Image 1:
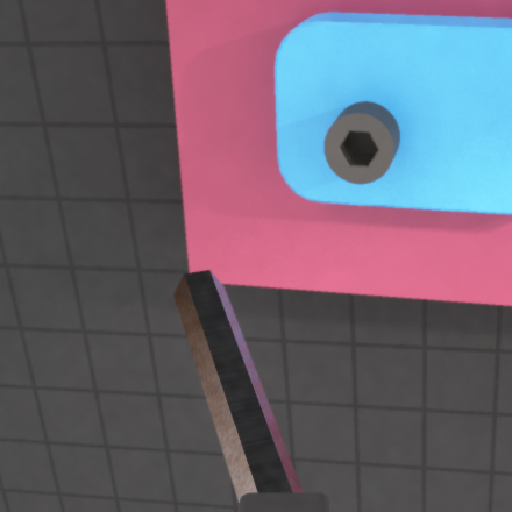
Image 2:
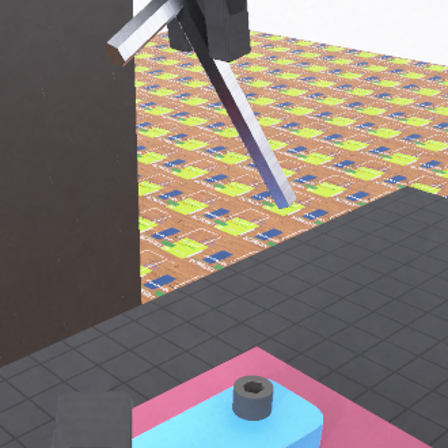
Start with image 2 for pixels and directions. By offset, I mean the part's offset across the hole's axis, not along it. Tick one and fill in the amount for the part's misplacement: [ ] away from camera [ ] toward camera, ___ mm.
Away from camera, 12.8 mm
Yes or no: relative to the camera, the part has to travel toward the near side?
Yes
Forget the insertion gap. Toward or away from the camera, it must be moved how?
Toward the camera
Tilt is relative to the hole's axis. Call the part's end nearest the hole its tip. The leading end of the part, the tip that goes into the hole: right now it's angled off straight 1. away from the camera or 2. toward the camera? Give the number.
1
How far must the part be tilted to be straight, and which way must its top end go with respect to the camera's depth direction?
14 degrees, top end away from the camera
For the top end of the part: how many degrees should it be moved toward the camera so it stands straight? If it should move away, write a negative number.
-14°
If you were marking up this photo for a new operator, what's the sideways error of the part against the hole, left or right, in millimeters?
Right, 6.8 mm
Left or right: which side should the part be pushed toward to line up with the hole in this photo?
left
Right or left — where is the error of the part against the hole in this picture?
Right
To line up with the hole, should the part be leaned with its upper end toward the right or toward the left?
Its upper end should be leaned toward the right.
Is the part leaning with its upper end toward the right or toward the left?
Its upper end is leaning toward the left.
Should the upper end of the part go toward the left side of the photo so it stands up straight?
No
